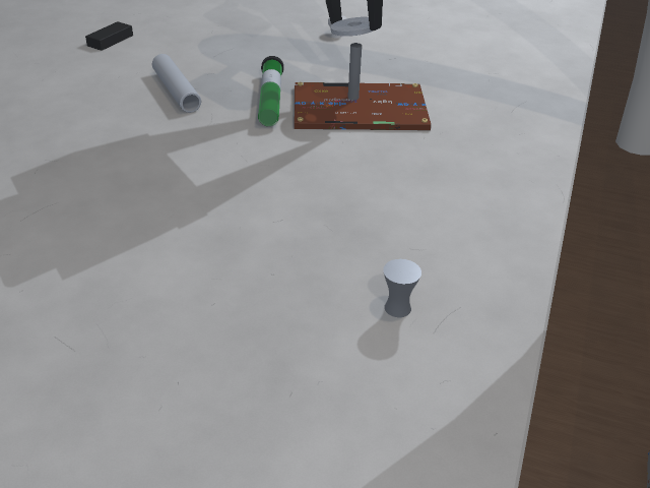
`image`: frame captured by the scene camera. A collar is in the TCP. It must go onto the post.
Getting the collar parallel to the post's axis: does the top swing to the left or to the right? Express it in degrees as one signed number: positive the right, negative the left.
9.0
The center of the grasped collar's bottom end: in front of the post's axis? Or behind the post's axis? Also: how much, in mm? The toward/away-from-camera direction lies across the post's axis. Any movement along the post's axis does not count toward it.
Hard to tell from this view: somewhere between 0.0 mm and 10.0 mm behind. I'd look again from closer, or from another side.
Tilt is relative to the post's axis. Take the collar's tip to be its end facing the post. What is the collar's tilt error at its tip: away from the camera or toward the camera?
The tip is off by 6.3° toward the camera.
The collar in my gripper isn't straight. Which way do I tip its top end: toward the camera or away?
Toward the camera.
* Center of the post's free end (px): (356, 45)
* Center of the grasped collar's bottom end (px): (355, 28)
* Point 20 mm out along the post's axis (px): (357, 23)
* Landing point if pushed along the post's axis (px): (354, 43)
